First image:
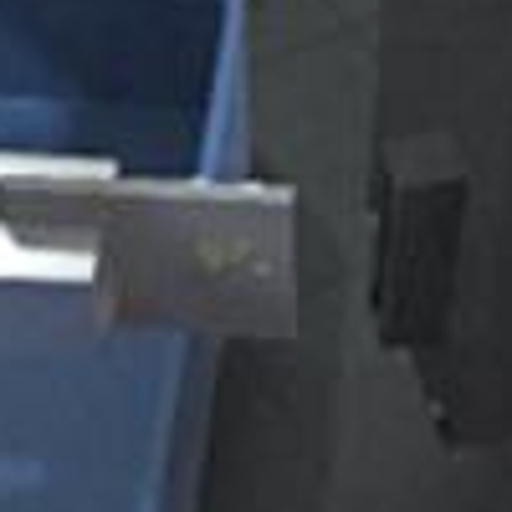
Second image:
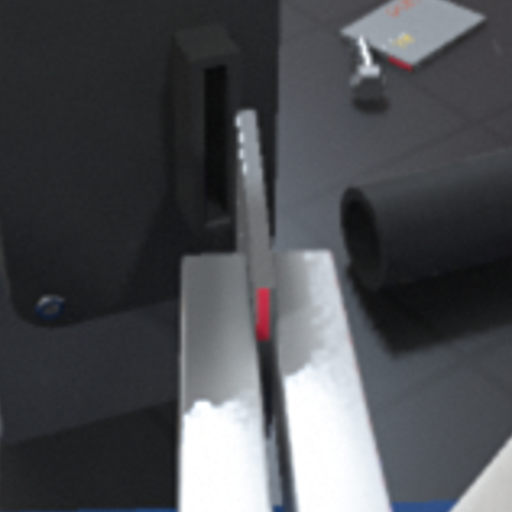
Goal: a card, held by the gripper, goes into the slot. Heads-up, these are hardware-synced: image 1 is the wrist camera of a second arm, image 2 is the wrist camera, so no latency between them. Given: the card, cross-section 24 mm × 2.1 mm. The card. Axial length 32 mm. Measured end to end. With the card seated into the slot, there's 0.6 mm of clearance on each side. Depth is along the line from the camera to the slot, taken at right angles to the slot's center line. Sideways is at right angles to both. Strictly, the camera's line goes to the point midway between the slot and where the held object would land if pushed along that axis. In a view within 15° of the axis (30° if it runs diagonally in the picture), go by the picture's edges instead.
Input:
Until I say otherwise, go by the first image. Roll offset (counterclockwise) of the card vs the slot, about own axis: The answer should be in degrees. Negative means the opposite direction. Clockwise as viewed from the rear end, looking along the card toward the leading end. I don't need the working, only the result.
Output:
0
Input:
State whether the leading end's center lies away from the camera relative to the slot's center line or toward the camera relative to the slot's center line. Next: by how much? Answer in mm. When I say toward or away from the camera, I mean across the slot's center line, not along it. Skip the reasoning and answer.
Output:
0.4 mm toward
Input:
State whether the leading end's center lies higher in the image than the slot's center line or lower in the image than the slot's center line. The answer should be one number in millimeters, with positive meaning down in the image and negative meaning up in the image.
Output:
-0.1
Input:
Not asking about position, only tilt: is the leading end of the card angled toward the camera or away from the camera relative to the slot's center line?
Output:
toward
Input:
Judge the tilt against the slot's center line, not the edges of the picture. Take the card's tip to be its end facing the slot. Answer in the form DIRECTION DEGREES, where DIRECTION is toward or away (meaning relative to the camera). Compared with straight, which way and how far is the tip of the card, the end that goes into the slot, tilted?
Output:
toward 12
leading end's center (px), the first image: (296, 267)
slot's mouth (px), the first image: (381, 252)
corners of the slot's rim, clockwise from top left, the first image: (383, 164), (392, 187), (380, 331), (373, 309)
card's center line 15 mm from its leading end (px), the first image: (160, 260)
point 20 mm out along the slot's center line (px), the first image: (204, 285)
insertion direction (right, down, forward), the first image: [0.98, -0.18, 0.11]
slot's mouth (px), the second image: (217, 148)
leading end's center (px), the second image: (245, 187)
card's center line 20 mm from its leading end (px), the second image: (256, 293)
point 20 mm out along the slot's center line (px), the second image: (274, 237)
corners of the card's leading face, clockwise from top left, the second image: (237, 110), (254, 109), (252, 257), (236, 258)
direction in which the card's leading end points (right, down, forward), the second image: [-0.02, -0.66, 0.75]
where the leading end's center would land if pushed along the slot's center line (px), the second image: (218, 145)
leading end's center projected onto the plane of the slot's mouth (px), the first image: (382, 251)
